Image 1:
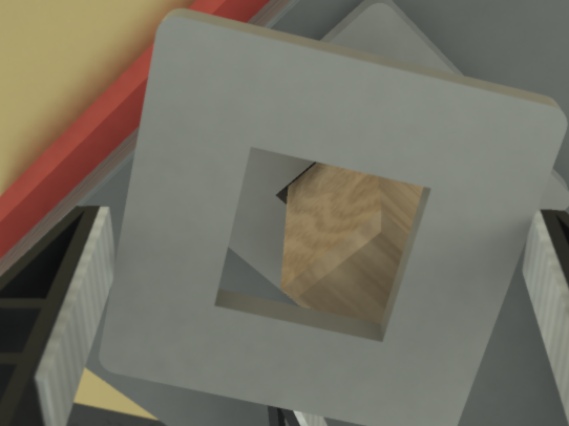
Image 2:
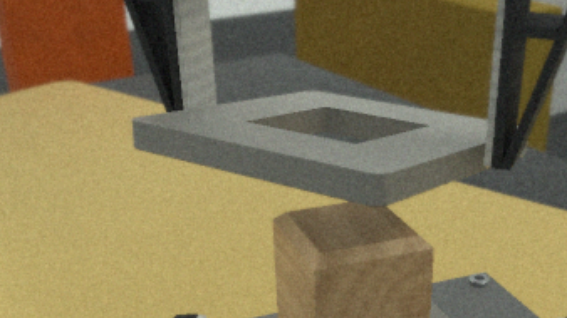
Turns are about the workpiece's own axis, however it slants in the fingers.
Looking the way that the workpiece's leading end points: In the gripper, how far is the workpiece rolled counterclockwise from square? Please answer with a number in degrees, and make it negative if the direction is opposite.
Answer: -13
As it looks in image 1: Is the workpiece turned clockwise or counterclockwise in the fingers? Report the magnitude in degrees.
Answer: 13° clockwise
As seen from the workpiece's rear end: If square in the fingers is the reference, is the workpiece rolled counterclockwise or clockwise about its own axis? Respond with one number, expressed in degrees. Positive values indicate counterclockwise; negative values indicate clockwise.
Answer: -13
